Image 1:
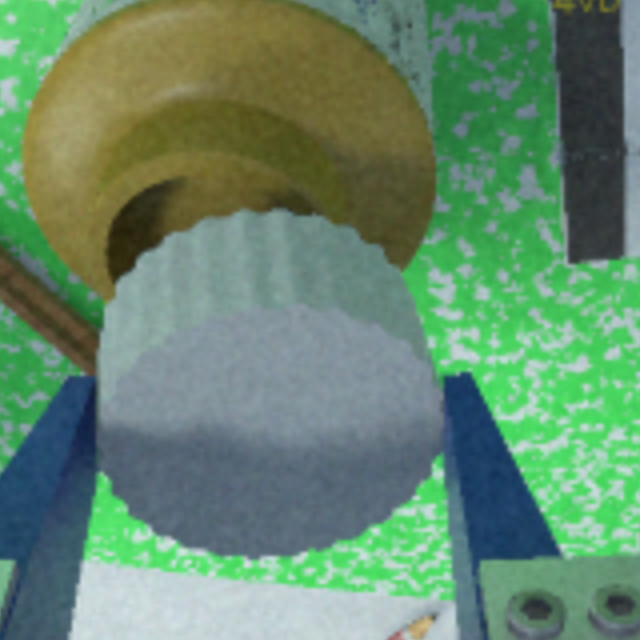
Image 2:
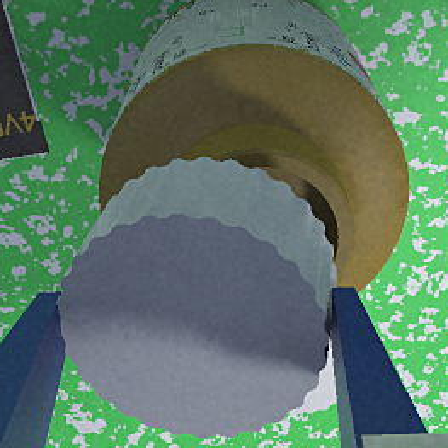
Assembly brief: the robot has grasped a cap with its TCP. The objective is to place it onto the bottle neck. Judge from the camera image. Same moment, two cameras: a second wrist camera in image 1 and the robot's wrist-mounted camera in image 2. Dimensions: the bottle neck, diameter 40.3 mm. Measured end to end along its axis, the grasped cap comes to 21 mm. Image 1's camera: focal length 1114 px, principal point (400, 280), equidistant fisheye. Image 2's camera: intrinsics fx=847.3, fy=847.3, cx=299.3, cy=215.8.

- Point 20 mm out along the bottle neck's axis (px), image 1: (194, 355)
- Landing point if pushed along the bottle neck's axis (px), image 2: (215, 231)

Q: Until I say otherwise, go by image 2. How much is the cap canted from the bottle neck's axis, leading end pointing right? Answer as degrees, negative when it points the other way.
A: 10
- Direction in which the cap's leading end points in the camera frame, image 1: [-0.18, -0.59, 0.79]

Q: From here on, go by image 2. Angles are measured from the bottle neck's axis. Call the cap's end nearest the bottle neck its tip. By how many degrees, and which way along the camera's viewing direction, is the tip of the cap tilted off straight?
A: 4° toward the camera

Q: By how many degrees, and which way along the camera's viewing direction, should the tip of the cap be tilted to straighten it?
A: 4° away from the camera
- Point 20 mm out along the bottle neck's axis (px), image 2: (261, 291)
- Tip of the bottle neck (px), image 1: (210, 264)

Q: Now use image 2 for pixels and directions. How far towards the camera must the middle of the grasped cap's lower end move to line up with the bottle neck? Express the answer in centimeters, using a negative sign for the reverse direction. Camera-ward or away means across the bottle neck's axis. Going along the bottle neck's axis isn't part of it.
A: -0.23
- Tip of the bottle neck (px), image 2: (258, 241)

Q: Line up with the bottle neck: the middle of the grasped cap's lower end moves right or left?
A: Right

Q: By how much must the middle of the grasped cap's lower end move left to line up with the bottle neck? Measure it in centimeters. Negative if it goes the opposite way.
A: -0.87
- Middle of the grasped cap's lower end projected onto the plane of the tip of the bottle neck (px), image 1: (268, 276)
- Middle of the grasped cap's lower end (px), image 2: (214, 268)
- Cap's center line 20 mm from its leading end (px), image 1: (273, 442)
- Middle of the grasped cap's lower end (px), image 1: (260, 344)
